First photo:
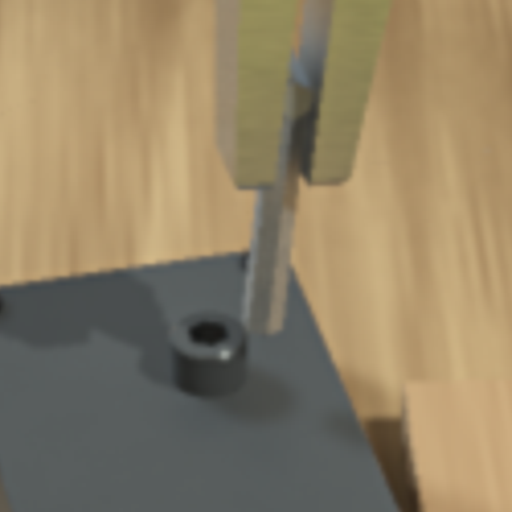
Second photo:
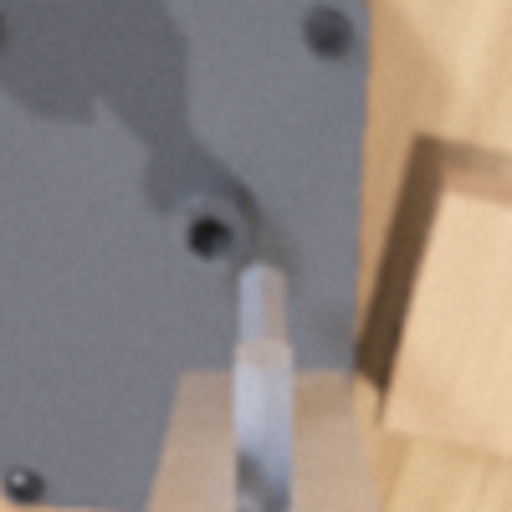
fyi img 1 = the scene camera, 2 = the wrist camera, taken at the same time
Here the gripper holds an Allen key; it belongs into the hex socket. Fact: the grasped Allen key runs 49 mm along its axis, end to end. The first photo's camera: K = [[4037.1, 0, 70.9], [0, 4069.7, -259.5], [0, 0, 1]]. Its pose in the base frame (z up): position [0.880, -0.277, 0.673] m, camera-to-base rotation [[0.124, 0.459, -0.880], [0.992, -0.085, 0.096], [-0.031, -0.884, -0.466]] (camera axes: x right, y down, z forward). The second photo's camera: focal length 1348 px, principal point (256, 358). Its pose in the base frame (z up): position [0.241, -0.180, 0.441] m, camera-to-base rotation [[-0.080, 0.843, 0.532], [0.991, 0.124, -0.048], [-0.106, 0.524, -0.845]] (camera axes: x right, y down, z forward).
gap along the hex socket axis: 0.004 m

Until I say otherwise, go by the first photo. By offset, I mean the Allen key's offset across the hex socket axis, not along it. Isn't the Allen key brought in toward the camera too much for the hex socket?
Yes

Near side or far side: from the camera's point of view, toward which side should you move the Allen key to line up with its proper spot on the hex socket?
Far side
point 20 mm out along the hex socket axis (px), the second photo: (188, 306)
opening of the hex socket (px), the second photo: (209, 238)

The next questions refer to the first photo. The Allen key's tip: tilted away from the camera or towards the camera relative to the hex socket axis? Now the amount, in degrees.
1 deg towards
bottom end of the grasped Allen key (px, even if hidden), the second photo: (262, 282)
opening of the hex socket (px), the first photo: (208, 333)
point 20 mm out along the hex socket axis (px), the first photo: (206, 234)
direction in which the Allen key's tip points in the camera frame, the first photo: [-0.07, 0.89, 0.44]
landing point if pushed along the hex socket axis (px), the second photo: (264, 271)
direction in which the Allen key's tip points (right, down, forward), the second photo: [0.00, -0.53, 0.85]
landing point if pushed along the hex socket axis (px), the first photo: (262, 343)

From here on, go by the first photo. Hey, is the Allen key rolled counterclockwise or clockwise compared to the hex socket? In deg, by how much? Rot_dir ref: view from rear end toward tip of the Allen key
Can't tell exactly from this view: probably between 22 deg clockwise and 6 deg counterclockwise. I'd look again from closer, or from another side.
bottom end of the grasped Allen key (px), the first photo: (261, 325)
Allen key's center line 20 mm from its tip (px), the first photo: (273, 224)
